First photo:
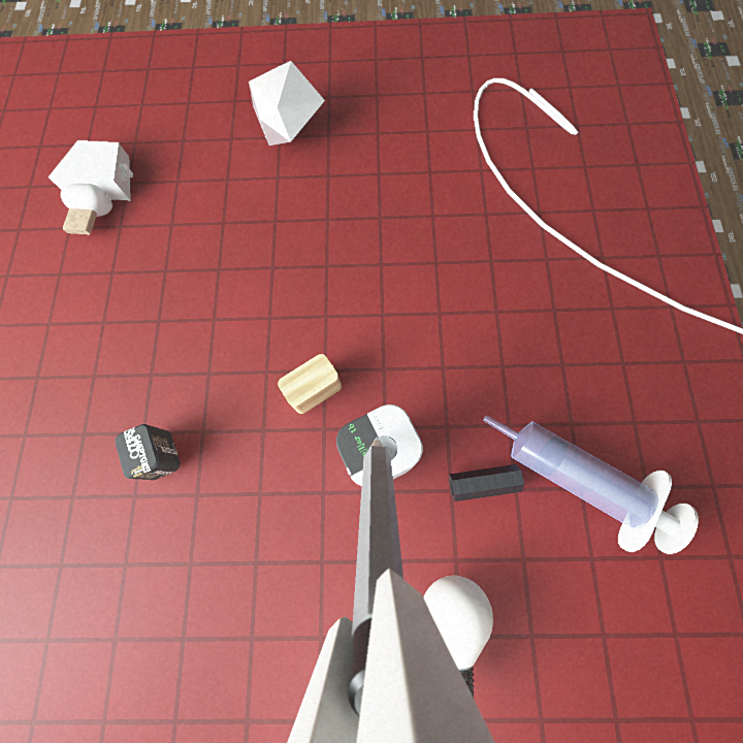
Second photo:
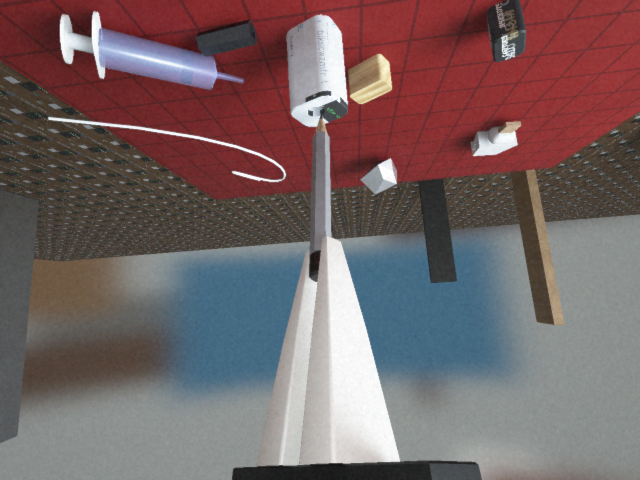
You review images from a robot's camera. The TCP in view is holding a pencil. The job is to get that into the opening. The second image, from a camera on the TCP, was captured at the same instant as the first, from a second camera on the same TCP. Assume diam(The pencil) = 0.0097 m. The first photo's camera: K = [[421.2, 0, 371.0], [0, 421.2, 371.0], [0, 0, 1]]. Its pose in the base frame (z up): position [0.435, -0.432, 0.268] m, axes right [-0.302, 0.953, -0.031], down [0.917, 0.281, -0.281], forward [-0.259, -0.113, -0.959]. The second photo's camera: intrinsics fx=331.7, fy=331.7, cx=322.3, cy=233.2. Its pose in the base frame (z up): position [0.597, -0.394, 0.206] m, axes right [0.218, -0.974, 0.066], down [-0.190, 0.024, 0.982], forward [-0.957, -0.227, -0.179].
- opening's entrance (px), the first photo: [384, 449]
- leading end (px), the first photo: [377, 438]
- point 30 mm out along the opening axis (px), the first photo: [384, 439]
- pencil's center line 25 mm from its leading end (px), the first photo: [377, 461]
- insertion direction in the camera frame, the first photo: [0.03, 0.28, 0.96]
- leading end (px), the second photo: [321, 115]
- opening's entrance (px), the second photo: [315, 111]
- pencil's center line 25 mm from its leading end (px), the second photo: [321, 141]
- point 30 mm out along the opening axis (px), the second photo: [319, 158]
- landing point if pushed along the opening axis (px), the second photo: [321, 115]
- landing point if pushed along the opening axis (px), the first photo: [377, 438]

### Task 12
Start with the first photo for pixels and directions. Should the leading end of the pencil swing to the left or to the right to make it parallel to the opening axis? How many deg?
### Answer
1° right

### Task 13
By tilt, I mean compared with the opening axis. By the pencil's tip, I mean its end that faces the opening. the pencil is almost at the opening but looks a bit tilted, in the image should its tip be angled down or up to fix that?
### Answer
its tip should be angled down.

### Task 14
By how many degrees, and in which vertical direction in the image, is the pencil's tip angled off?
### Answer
26° up

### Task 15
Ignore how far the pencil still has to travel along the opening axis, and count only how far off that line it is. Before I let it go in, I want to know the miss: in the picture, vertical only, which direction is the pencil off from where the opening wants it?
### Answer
Up
